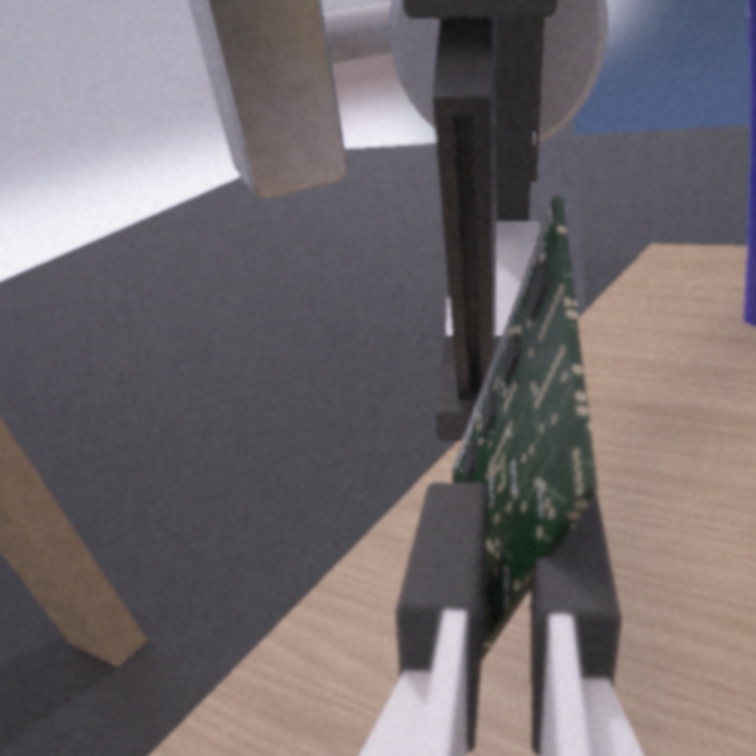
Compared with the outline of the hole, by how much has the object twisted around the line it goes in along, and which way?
Clockwise, 16°.
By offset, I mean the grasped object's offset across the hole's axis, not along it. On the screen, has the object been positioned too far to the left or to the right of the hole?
It has been positioned too far to the right.
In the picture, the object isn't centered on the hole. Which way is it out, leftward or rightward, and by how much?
Rightward, 5.6 mm
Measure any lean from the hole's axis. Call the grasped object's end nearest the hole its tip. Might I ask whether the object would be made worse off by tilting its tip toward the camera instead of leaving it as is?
No
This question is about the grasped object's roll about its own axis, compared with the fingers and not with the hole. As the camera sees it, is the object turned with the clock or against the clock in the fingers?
with
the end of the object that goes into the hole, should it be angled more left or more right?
right
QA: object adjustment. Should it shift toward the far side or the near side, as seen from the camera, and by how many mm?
Near side, 3.1 mm
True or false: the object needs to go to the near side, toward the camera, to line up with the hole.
True
